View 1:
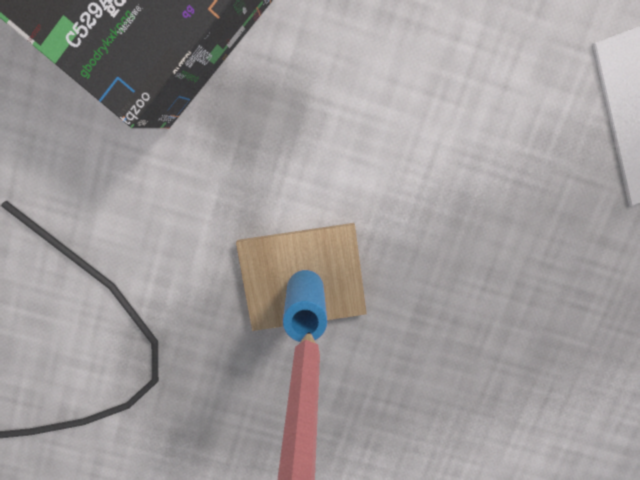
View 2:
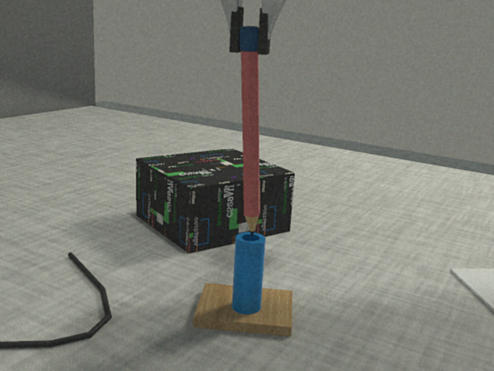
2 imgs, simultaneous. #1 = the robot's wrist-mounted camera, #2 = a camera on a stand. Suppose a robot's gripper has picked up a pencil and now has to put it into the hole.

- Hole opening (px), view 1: [305, 322]
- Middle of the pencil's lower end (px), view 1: [309, 332]
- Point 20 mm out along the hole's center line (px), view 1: [304, 341]
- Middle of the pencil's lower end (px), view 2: [252, 235]
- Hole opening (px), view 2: [250, 237]
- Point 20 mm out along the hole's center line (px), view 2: [252, 208]
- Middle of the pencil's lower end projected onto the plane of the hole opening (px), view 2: [251, 240]
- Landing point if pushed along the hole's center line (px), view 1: [309, 330]

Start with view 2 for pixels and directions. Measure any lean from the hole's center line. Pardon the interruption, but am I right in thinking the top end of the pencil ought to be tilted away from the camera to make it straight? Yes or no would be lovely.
Yes

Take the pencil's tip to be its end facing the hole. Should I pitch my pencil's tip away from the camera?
No.

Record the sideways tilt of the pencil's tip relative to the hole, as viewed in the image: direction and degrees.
Right, 4°

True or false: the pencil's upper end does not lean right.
true

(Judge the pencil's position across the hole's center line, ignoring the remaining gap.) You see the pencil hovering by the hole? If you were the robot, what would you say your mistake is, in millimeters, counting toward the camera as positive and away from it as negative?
+3.9 mm

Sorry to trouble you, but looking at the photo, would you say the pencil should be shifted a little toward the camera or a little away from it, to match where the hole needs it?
away

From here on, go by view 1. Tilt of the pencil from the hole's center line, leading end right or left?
Right
